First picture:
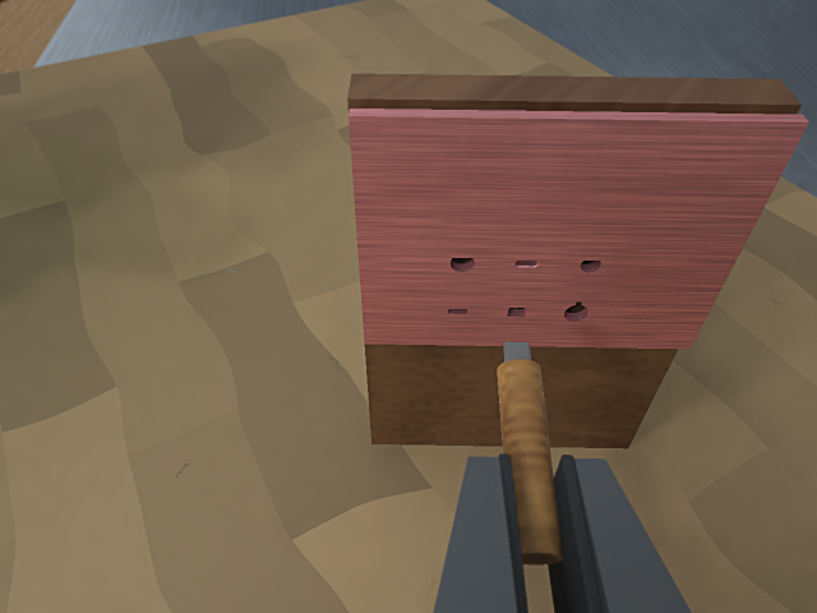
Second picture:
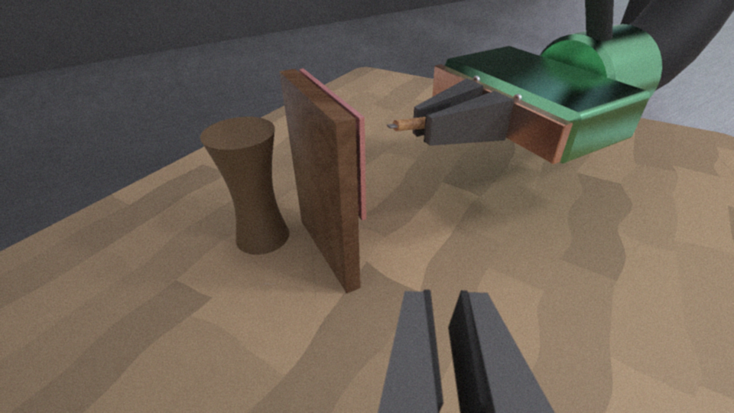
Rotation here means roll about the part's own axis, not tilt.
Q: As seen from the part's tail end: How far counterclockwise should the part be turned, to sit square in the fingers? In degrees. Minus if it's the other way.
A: 0
